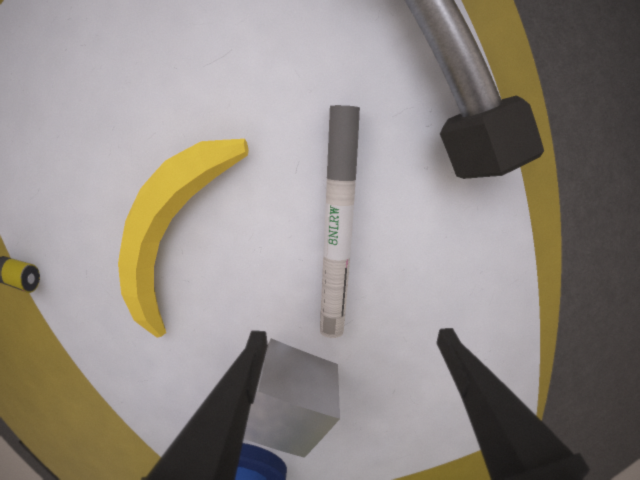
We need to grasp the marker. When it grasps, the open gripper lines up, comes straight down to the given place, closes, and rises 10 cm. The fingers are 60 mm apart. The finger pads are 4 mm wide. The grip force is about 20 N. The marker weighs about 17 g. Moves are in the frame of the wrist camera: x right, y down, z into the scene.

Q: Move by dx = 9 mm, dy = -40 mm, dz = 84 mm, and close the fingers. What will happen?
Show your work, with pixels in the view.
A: Open fingertips: [304, 230] and [404, 230]
Their height above the table: 3 mm
Way in: clear.
The fingers overlap it by 13 mm from their tips.
Width at the pads: 15 mm
Once gripped, the pads press on it head-on.
Weight: about 17 g
Center of mass: [338, 229], 2 mm horizontally from the middle of where it's gripped
The pads can hold that.
Answer: It's held firmly, and lifts cleanly.

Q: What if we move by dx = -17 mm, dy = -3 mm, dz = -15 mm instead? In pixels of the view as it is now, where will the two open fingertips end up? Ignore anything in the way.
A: [204, 340] and [400, 343]

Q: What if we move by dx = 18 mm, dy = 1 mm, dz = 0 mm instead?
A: [319, 341] and [480, 334]
